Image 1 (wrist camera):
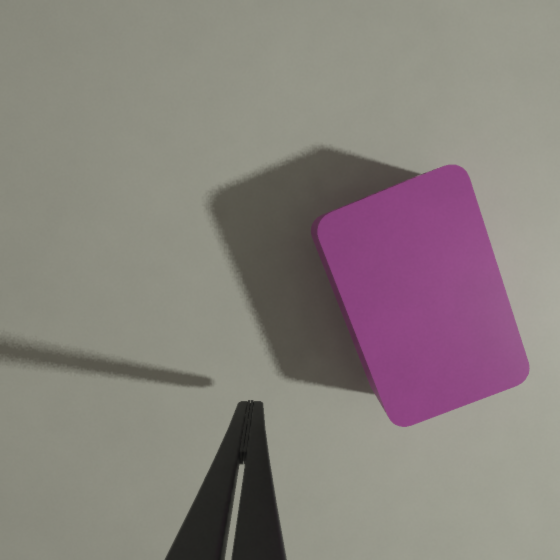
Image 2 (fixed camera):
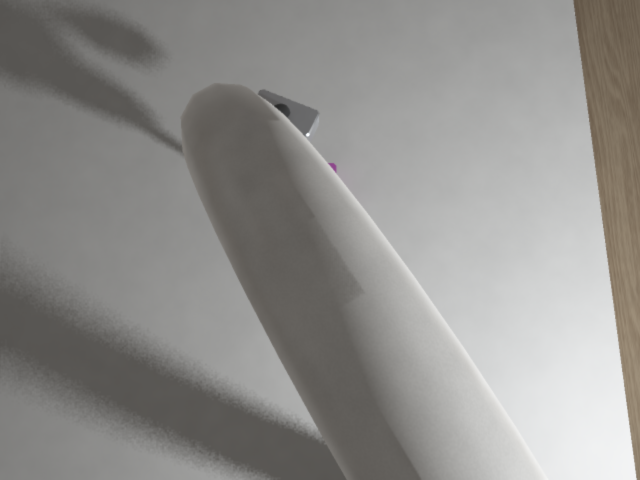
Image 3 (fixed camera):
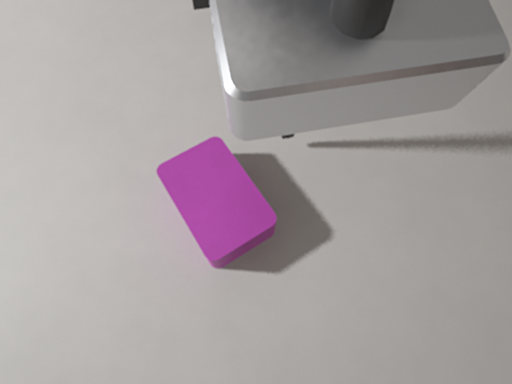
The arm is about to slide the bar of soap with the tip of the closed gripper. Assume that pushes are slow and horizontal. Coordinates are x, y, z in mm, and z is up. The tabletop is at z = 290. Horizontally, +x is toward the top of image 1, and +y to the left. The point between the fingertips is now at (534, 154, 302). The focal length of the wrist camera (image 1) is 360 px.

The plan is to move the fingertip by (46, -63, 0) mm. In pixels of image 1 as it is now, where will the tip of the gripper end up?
(428, 283)

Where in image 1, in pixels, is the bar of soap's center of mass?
(413, 296)

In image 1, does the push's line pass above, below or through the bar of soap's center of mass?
Through it

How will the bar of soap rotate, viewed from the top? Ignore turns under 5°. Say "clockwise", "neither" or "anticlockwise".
neither
